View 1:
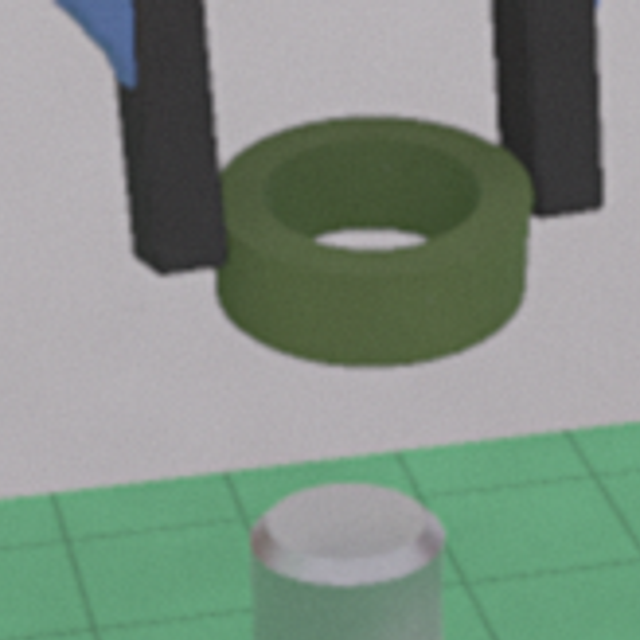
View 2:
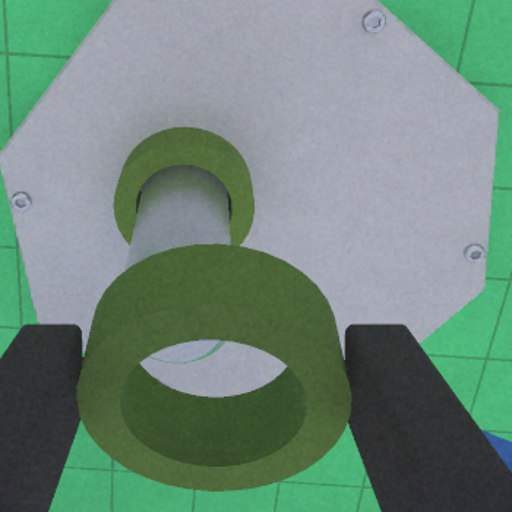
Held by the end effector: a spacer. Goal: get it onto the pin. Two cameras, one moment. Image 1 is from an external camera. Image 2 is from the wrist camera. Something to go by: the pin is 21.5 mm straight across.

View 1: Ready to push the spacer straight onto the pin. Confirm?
Not yet. Tilt the spacer's tail end 7 deg away from the camera, pivoting on its leading end. Move the spacer 2.6 mm left and 14.4 mm towards the camera. Then guide it straight on.
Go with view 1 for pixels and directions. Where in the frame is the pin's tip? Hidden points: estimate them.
(346, 520)
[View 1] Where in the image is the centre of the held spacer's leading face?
(369, 285)
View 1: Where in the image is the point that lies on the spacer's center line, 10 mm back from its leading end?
(371, 204)
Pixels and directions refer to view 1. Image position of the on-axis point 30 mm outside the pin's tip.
(344, 265)
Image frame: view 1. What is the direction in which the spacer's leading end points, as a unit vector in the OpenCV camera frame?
[0.04, 0.73, 0.68]
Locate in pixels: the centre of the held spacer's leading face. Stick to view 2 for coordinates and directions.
(213, 340)
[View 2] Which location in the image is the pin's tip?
(175, 322)
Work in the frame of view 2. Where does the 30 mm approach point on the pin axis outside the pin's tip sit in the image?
(164, 458)
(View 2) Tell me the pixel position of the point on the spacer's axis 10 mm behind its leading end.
(212, 398)
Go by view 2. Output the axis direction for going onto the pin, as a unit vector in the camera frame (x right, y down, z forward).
[0.03, -0.39, 0.92]
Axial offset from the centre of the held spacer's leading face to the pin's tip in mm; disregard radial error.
21.3 mm
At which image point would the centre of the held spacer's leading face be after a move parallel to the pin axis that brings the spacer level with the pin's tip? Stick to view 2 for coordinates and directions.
(212, 260)
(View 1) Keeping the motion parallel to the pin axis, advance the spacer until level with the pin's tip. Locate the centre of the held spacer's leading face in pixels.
(369, 460)
